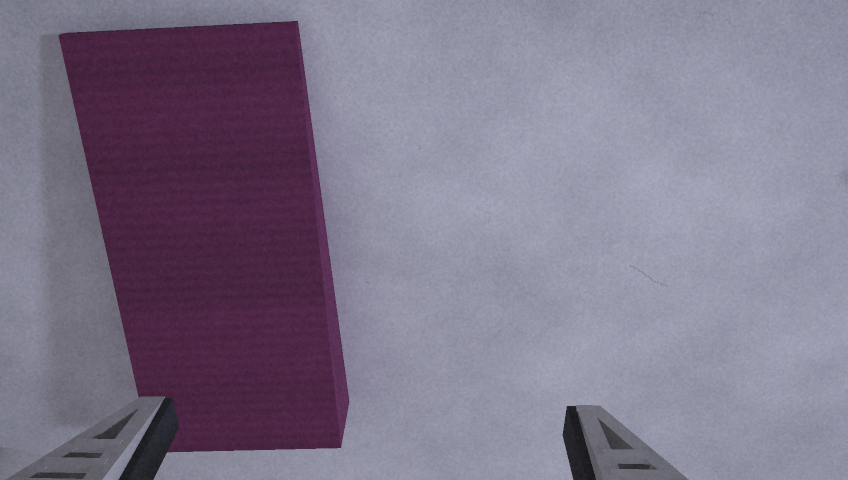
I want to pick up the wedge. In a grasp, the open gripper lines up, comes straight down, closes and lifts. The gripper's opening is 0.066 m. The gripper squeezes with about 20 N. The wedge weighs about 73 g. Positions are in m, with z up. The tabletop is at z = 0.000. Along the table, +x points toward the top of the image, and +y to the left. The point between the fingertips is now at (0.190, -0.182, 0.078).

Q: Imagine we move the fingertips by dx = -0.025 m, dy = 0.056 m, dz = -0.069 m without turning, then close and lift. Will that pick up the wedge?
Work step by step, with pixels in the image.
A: Open fingertips: (84, 306) and (314, 310)
Their height above the table: 0.009 m
Way in: a finger hits the wedge at (328, 333).
Answer: No

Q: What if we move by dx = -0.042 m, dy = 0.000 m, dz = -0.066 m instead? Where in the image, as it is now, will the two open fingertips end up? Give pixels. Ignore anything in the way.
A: (284, 366) and (509, 370)

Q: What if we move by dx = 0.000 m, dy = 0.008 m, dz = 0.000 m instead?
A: (132, 411) and (518, 419)
